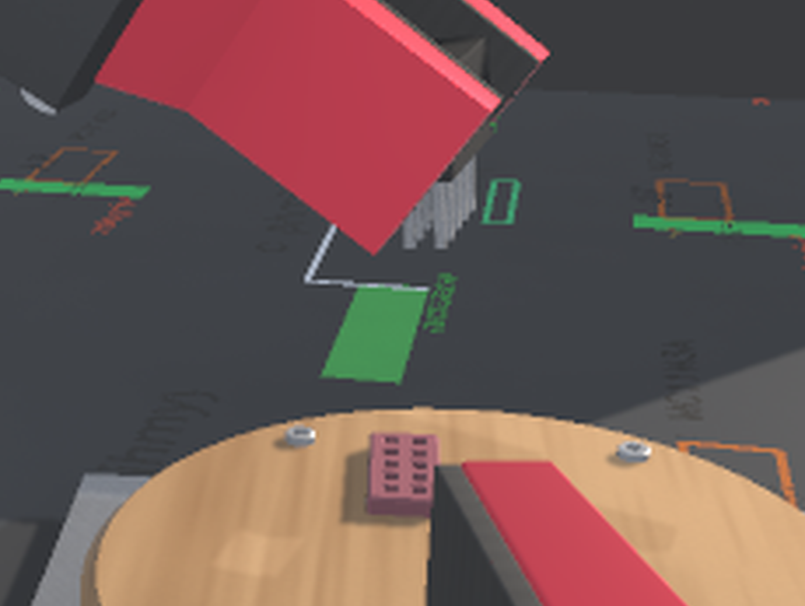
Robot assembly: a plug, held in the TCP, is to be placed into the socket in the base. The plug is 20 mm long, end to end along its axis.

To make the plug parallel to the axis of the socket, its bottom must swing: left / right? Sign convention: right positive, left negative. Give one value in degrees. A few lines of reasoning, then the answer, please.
Bottom at [441, 228]
10 mm back along its center line: [437, 144]
If it were straight, that would be at [447, 143]
The difference has a component of 9.6 px left
At about 8.92 px/mm, that's 9.6 / 8.92 = 1.1 mm
Its tail end leans asin(1.1 / 10) = 6° that way, so its bottom points right
=> -6

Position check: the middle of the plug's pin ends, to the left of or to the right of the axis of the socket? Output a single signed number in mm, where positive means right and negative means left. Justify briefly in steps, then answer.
Bottom at [441, 228], socket at [404, 464]
Gap along the axis ≈ 32.3 mm
Pushed straight in, it lands at [424, 476]
Its miss has a component of 20.3 px right
Scale that way ≈ 8.01 px/mm
Offset = 20.3 / 8.01 = 2.5 mm
=> +2.5

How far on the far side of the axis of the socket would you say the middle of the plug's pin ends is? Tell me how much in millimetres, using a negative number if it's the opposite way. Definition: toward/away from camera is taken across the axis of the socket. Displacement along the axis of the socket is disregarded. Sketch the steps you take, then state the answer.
Bottom at [441, 228], socket at [404, 464]
Gap along the axis ≈ 32.3 mm
Pushed straight in, it lands at [424, 476]
Its miss has a component of 10.6 px to the near side
Scale that way ≈ 3.48 px/mm
Offset = 10.6 / 3.48 = 3.0 mm
=> -3.0

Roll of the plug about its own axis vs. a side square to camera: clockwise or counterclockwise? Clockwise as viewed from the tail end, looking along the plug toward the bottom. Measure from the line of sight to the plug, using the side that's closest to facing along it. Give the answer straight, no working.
Clockwise

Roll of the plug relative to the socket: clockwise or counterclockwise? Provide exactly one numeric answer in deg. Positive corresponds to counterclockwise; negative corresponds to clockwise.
-15
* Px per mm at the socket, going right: 7.9
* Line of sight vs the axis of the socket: 64°
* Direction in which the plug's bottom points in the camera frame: [0.13, 0.90, 0.41]
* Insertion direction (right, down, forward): [0.02, 0.90, 0.44]
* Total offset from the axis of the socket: 4.0 mm
